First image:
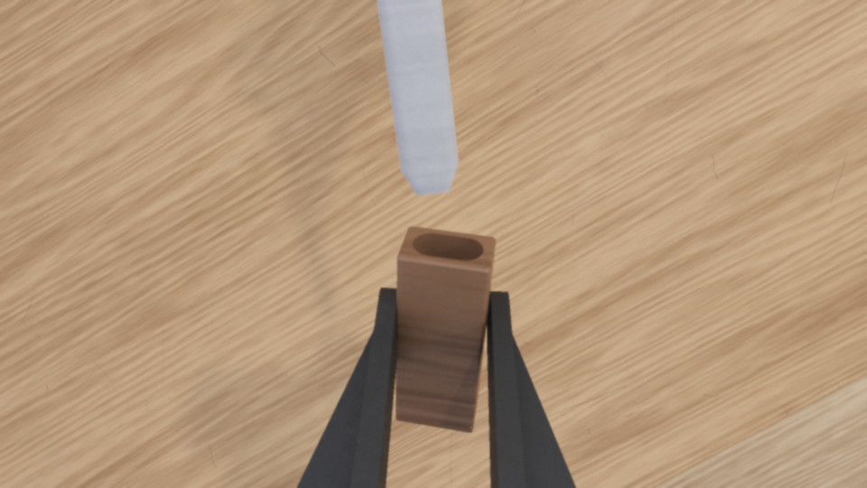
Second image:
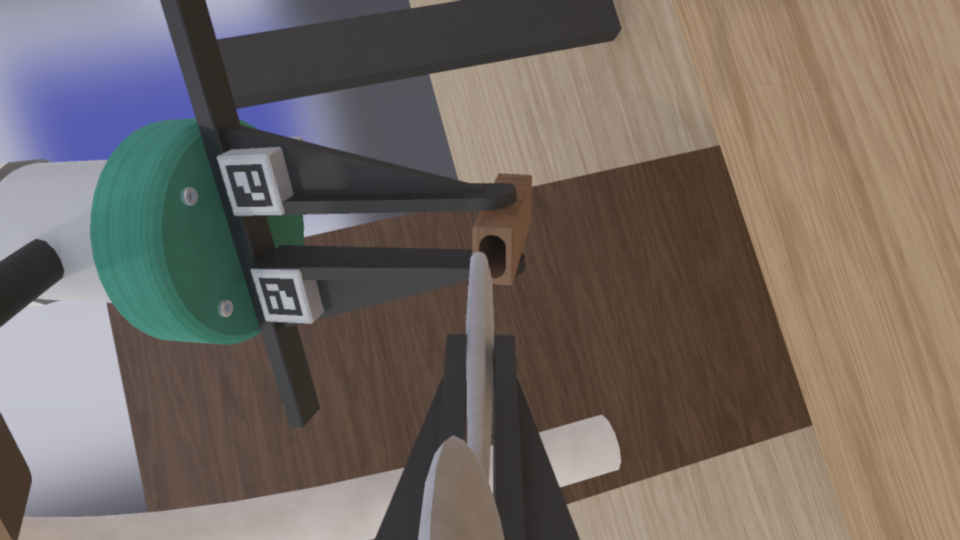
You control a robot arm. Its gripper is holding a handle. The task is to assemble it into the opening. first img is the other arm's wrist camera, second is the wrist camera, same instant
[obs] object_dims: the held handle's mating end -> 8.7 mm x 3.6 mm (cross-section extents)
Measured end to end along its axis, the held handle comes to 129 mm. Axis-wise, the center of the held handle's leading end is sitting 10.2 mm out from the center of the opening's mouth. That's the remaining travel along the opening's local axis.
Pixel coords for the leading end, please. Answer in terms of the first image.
(432, 191)
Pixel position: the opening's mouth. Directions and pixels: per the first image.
(447, 246)
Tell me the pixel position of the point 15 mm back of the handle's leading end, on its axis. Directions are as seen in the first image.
(420, 91)
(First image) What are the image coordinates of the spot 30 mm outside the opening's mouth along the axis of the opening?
(459, 63)
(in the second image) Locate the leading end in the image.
(481, 265)
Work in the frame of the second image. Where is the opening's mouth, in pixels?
(492, 257)
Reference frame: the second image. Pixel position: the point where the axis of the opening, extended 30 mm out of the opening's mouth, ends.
(468, 321)
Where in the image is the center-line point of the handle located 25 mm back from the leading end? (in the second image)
(481, 301)
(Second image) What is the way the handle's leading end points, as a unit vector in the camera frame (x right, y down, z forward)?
[0.01, -0.28, 0.96]
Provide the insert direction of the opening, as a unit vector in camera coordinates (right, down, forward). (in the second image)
[0.18, -0.45, 0.88]
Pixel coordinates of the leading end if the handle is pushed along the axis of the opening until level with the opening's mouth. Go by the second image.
(489, 246)
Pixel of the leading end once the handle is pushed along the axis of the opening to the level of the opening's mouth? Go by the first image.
(430, 247)
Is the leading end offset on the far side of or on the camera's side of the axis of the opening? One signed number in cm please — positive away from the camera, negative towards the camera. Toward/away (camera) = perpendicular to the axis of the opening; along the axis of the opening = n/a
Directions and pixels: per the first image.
0.0
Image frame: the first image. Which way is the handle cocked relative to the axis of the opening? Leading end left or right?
right
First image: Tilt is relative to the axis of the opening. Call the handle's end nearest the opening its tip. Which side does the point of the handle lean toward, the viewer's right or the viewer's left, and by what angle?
The viewer's right, 9°
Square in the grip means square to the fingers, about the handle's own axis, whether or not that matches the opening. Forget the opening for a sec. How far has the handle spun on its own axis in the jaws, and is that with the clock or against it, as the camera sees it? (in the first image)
14 degrees against the clock
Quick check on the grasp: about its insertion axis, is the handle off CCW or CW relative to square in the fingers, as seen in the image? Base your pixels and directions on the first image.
CCW
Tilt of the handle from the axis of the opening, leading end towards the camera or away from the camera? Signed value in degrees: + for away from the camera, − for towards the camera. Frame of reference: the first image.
-11
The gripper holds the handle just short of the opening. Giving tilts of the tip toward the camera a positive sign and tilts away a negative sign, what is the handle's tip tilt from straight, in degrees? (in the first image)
+11°
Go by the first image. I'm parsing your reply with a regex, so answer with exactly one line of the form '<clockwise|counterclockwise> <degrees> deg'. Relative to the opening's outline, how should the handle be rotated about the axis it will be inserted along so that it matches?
clockwise 14 deg
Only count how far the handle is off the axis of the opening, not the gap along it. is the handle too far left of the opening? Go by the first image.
yes
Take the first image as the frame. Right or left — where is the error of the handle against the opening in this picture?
Left
